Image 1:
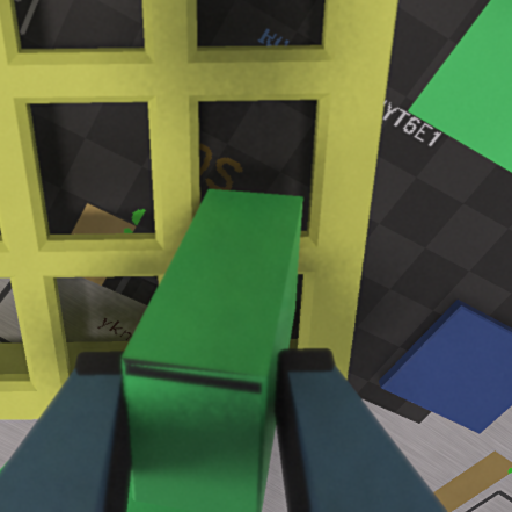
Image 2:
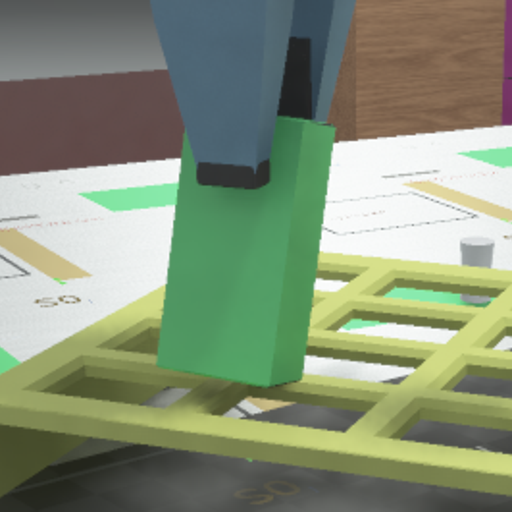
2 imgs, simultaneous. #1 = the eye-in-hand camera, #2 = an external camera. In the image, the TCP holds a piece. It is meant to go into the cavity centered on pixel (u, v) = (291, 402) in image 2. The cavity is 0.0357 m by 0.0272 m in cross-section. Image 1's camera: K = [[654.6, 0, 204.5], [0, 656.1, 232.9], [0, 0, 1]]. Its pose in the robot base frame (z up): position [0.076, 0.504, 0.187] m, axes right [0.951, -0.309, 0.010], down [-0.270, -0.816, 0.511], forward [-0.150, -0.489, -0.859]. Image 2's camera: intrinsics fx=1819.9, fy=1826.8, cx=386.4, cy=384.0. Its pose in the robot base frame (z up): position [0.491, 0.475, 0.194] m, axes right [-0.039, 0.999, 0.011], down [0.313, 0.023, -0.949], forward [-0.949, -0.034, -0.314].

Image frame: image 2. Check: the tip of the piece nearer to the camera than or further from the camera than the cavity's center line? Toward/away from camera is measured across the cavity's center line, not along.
Further
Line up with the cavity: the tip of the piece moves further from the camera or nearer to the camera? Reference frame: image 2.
Nearer
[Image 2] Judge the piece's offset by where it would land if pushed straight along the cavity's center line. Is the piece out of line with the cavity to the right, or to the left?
left
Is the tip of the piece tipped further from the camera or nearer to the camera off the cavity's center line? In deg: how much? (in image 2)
10 deg nearer
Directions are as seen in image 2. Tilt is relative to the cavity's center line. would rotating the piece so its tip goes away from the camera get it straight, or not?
yes
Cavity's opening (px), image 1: (257,176)
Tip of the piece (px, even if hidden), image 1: (253,249)
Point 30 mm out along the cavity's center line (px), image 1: (269,244)
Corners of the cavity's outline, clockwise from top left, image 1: (198,104), (321,102), (310,241), (200,242)
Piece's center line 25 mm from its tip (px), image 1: (236,306)
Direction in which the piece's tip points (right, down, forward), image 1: [0.21, -0.45, 0.87]
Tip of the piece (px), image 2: (229,374)
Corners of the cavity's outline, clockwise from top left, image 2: (202,410), (247,378), (378,394), (339,428)
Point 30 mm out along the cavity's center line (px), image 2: (291,284)
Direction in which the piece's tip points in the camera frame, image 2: [-0.14, 0.98, 0.13]
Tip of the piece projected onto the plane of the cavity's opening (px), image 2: (230,393)
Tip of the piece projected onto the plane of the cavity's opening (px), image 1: (252,238)
